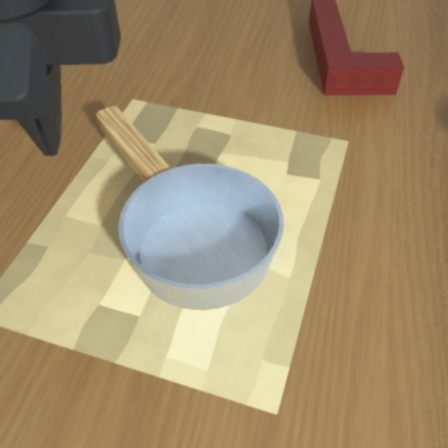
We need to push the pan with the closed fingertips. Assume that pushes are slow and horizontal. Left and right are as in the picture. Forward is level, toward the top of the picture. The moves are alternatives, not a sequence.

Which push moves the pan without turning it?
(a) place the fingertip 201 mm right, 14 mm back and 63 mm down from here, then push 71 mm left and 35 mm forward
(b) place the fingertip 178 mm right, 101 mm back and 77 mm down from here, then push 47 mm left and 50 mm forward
(b)

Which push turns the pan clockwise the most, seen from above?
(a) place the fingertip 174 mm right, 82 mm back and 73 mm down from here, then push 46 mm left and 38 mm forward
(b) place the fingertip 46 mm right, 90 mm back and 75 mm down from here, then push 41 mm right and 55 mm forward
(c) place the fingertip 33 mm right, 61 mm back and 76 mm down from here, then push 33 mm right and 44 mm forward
(c)

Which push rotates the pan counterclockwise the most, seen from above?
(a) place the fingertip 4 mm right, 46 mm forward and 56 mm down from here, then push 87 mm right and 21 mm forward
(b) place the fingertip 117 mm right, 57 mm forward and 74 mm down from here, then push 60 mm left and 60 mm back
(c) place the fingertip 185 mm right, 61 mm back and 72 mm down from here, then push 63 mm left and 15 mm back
(b)

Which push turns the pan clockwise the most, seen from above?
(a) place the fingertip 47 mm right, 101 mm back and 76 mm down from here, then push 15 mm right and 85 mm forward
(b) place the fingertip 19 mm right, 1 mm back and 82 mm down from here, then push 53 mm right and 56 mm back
(a)
